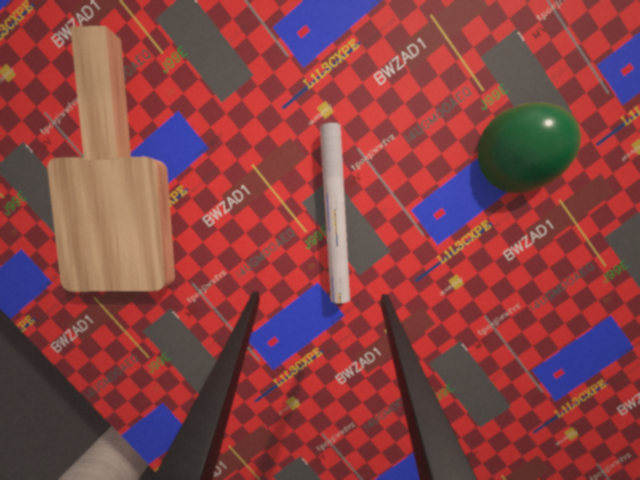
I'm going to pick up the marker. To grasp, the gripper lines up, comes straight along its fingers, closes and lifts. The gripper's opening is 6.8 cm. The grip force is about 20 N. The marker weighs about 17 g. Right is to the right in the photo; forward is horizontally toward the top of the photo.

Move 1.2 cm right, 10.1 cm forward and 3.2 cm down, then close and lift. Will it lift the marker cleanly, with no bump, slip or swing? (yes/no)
no
